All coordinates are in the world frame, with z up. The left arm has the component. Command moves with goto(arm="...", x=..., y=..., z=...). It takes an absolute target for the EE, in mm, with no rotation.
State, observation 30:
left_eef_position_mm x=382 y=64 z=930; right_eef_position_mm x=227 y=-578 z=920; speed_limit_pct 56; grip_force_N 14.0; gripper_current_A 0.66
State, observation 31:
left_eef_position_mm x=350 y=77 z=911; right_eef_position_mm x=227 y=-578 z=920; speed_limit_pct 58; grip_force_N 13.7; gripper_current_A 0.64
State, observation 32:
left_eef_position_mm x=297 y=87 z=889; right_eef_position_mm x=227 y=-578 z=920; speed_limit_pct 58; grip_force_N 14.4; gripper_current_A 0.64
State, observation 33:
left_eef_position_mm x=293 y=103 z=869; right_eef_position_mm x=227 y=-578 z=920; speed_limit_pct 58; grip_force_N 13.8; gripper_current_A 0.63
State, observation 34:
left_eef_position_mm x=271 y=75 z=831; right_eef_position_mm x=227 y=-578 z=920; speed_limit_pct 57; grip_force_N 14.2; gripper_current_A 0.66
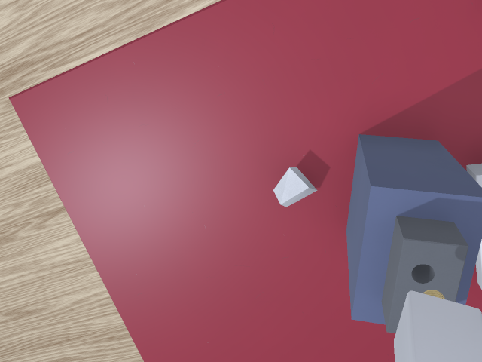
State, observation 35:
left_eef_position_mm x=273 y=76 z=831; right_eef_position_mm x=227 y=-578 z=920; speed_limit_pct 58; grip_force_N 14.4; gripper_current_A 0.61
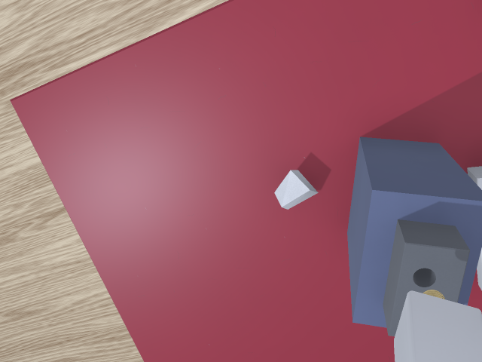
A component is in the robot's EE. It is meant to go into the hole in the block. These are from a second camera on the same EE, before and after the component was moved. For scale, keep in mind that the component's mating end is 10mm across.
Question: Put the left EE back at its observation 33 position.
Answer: goto(arm="left", x=293, y=103, z=869)
